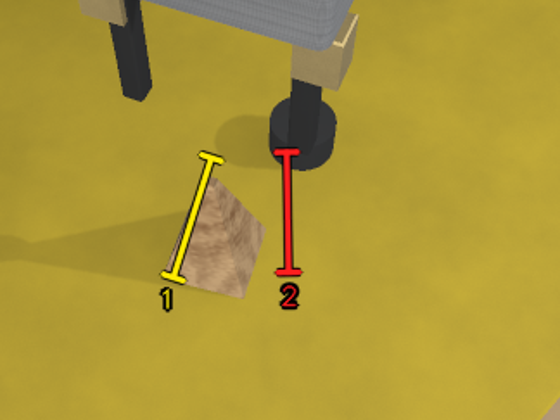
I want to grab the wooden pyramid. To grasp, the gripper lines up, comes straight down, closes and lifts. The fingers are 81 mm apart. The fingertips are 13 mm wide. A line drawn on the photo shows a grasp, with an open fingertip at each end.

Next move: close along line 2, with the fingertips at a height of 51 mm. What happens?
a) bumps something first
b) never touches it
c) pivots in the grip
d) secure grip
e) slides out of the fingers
b
